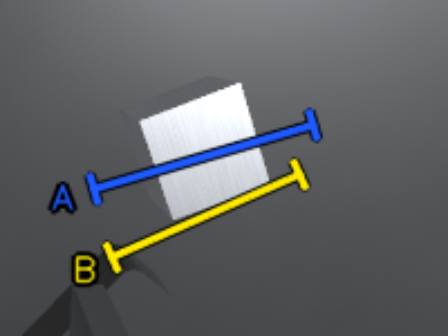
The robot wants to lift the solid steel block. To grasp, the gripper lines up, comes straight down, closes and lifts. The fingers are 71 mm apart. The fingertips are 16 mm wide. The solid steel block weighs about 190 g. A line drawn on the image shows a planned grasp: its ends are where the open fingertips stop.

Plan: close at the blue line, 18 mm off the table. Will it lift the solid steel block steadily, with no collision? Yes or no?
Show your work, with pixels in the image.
Open fingertips: (93, 189) and (313, 125)
Way in: clear.
The fingers overlap it by 4 mm from their tips.
Width at the pads: 32 mm
Once gripped, the pads press on it head-on.
Weight: about 190 g
Center of mass: (191, 145), 3 mm horizontally from the middle of where it's gripped
The pads can hold that.
Answer: Yes
